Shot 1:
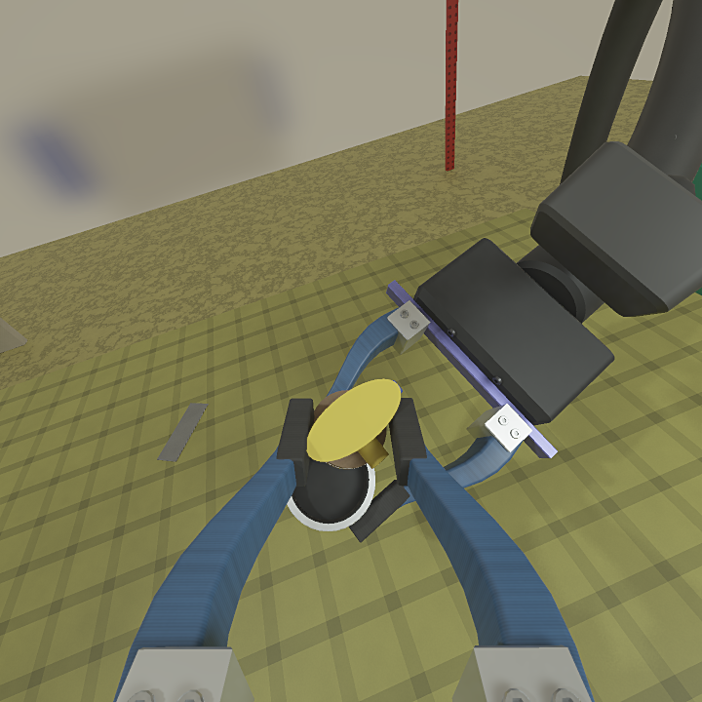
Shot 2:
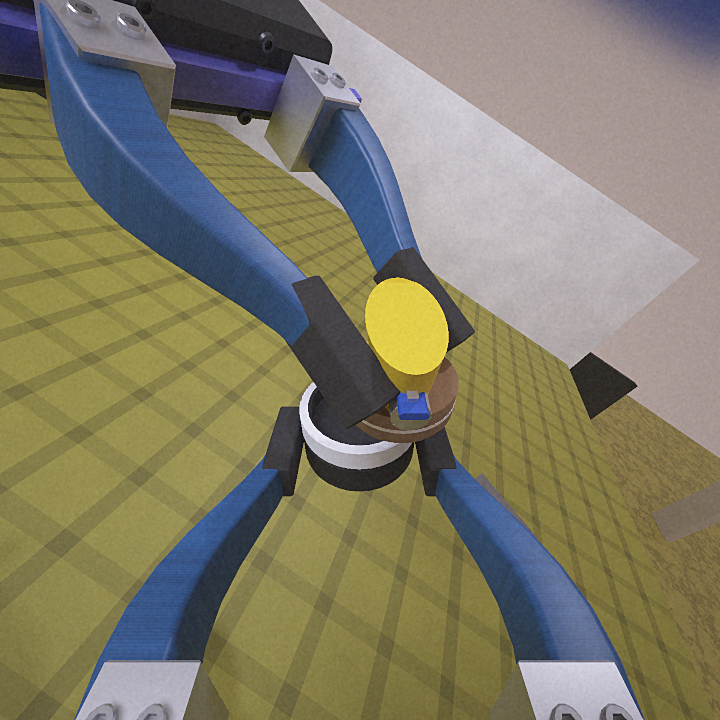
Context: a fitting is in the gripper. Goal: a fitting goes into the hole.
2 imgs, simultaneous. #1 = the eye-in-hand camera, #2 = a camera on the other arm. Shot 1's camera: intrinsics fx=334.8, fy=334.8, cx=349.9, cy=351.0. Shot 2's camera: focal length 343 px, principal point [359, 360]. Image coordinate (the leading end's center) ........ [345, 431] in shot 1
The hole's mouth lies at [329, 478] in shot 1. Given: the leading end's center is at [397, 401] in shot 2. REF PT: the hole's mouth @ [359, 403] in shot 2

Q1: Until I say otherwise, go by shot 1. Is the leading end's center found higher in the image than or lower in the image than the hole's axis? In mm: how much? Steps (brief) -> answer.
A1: Leading end at [345, 431], hole at [329, 478]
Gap along the axis ≈ 17.7 mm
Pushed straight in, it lands at [341, 437]
Its miss has a component of 41.3 px toward the top of the picture
Scale that way ≈ 2.18 px/mm
Offset = 41.3 / 2.18 = 18.9 mm
Answer: 18.9 mm higher
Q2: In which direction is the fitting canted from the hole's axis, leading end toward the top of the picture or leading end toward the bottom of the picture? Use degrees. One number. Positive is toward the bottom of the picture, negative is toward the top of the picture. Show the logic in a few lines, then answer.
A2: Leading end at [345, 431]
20 mm back along its center line: [352, 422]
If it were straight, that would be at [351, 422]
The difference has a component of 0.1 px toward the top of the picture
At about 2.58 px/mm, that's 0.1 / 2.58 = 0.0 mm
Its back end leans asin(0.0 / 20) = 0° that way
Answer: 0
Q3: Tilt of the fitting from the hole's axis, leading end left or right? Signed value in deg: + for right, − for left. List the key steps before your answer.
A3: Leading end at [345, 431]
20 mm back along its center line: [352, 422]
If it were straight, that would be at [351, 422]
The difference has a component of 0.5 px right
At about 2.55 px/mm, that's 0.5 / 2.55 = 0.2 mm
Its back end leans asin(0.2 / 20) = 1° that way, so its leading end points left
Answer: -1
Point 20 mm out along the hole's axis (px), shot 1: [333, 476]
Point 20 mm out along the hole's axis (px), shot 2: [359, 360]
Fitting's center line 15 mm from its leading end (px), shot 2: [400, 362]
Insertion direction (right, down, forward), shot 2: [0.00, 0.78, 0.63]
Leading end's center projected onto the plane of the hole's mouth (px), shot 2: [393, 439]
